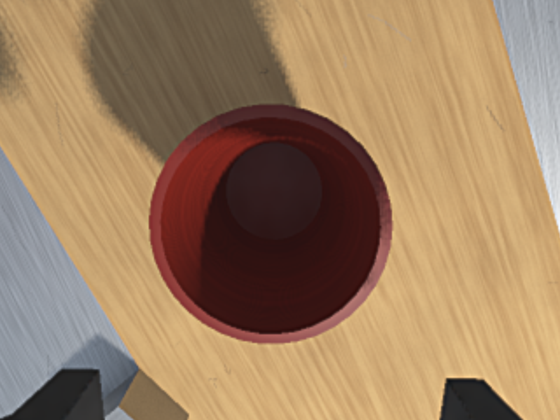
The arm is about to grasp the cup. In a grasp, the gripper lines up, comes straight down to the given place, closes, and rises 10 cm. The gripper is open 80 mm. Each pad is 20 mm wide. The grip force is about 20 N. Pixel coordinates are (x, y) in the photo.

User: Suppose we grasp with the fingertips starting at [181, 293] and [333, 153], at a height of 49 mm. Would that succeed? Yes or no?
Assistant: No
